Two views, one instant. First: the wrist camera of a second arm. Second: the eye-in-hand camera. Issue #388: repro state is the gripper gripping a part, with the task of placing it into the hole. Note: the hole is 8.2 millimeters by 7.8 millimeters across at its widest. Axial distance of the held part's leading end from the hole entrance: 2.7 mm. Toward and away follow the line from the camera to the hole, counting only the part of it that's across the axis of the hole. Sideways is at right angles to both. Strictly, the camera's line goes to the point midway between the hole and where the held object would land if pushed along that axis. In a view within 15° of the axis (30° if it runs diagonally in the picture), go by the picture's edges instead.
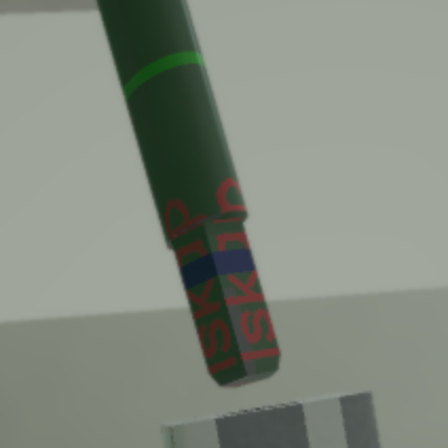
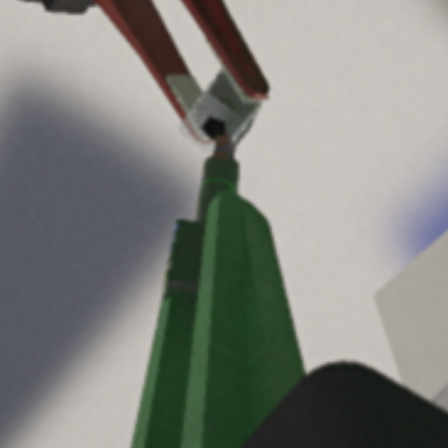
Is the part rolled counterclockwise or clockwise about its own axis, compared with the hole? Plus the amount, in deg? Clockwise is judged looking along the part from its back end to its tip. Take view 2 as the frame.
27 degrees counterclockwise
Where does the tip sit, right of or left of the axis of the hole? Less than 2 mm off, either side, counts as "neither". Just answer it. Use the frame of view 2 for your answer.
right
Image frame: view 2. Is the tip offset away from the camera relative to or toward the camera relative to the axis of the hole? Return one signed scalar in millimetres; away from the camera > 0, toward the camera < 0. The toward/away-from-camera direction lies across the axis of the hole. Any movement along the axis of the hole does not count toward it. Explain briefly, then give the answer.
View 2: tip at [224, 141], hole at [214, 128]
View 1: tip at [249, 379], hole at [260, 408]
Let g be the gap along the axis, d the offset away from view 2's camera, and s the offset to the right in view 2
s ≈ 4.7 mm
In view 2 it looks 1.9 mm out along the axis: 0.48 g + 0.88 d - 0.02 s = 1.9
In view 1 it looks 2.8 mm out along the axis: 1.0 g + 0.02 s = 2.8
Solving: g = 2.7 mm, d = 0.8 mm
=> +0.8
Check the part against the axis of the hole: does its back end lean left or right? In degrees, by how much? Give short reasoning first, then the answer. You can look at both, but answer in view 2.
Tip at [224, 141]
20 mm back along its center line: [220, 173]
If it were straight, that would be at [208, 172]
The difference has a component of 11.4 px right
At about 3.5 px/mm, that's 11.4 / 3.5 = 3.3 mm
Its back end leans asin(3.3 / 20) = 9° that way, so its tip points left
=> 9 degrees right
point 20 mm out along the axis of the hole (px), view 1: [221, 186]
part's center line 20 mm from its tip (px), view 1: [191, 176]
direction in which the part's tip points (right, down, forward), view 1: [0.28, 0.96, -0.02]
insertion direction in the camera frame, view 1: [0.17, 0.98, 0.12]
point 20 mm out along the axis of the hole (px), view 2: [197, 157]
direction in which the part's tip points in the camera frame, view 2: [0.04, -0.46, 0.89]
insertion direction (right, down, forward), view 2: [0.21, -0.43, 0.88]
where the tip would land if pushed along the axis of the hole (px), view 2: [226, 137]
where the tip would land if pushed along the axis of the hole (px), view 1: [254, 408]
